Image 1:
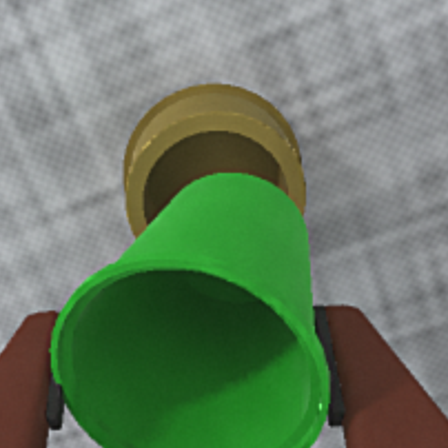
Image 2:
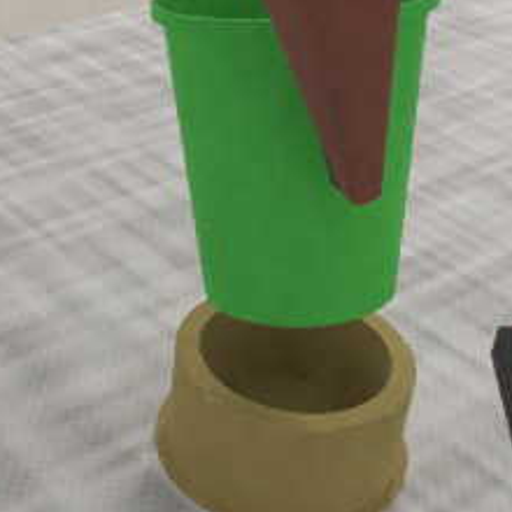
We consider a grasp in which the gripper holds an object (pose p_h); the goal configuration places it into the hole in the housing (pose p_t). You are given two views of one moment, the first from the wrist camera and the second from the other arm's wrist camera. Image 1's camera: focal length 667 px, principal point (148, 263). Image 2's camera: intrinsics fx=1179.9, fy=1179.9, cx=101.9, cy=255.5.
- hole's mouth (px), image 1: (215, 202)
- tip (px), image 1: (233, 241)
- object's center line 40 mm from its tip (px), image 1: (190, 363)
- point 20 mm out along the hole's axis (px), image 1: (219, 238)
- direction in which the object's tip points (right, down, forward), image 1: [0.27, -0.48, 0.84]
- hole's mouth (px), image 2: (295, 350)
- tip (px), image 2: (299, 286)
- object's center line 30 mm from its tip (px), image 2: (295, 96)
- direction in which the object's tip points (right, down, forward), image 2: [0.08, 0.93, 0.37]
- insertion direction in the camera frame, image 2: [-0.04, 0.83, 0.55]
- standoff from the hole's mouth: 15.2 mm
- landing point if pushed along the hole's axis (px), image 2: (286, 363)
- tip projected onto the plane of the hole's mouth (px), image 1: (228, 214)
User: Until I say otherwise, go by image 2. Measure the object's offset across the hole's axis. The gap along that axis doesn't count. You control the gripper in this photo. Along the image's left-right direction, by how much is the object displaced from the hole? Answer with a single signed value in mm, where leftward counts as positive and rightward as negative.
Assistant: +1.0 mm
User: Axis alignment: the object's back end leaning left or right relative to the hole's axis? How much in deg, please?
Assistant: left, 9 degrees
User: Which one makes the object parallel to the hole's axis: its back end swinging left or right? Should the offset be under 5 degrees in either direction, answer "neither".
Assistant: right
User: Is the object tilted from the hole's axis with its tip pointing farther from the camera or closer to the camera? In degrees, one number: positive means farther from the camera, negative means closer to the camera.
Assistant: -10
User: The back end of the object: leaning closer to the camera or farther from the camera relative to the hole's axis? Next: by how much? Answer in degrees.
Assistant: farther, 10 degrees
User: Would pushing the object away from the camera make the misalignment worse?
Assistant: No
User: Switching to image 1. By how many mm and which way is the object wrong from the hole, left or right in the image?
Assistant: 2.5 mm right
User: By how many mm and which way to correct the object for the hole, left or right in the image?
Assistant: 2.5 mm left
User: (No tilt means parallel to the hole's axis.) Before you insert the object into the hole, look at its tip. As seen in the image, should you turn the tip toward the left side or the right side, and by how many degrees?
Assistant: The left side, 14 degrees
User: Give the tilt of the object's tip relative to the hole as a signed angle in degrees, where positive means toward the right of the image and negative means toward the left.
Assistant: +14°
